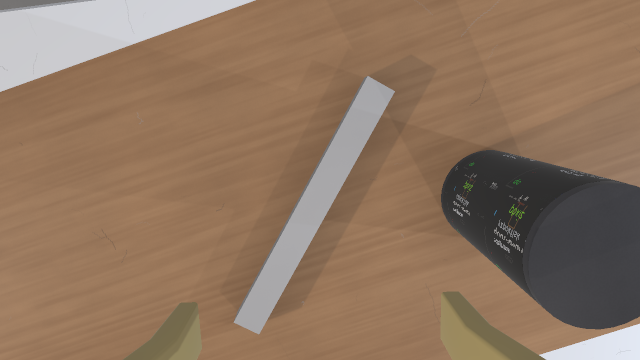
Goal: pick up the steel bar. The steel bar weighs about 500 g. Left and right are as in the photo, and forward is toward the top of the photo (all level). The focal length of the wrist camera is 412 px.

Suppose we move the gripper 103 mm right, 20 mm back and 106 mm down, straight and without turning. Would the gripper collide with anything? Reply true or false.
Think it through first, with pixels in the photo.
Path of the gripper's tip: [320, 321] to [475, 263]
Height above the table: 141 mm to 35 mm
After 54 mm, a finger hits the can at [533, 288].
Answer: true
